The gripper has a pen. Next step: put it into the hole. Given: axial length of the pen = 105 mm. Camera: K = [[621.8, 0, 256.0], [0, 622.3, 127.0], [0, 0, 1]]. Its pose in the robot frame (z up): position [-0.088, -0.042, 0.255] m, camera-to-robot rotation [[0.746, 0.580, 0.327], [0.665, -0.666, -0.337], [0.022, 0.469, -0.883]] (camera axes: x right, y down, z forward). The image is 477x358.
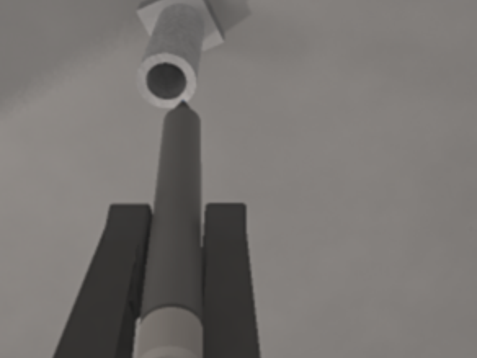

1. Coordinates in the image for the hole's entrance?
(166, 81)

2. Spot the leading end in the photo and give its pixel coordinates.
(183, 100)

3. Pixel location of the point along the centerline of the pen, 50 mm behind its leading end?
(178, 188)

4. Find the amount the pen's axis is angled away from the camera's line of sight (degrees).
25 degrees

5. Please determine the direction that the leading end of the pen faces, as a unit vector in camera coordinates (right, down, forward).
[-0.08, -0.45, 0.89]

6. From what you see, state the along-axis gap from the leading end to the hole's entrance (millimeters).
14.8 mm

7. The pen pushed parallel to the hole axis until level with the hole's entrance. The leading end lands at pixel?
(187, 81)

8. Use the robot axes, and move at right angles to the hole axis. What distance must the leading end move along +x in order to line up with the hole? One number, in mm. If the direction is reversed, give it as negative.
-5.1

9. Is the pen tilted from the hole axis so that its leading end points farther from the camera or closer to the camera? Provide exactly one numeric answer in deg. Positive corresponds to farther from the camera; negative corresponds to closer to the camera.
2

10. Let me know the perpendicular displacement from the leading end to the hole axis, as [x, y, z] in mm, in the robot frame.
[-5.1, -4.5, 0.0]

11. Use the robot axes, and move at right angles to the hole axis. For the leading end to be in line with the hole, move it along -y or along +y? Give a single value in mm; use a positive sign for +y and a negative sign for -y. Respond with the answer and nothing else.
-4.5

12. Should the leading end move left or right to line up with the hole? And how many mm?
Left, 6.6 mm

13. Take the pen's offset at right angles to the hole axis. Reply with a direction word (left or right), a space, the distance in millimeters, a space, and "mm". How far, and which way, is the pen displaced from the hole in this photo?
right 6.6 mm

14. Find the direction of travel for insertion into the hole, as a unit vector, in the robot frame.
[0.00, 0.00, -1.00]
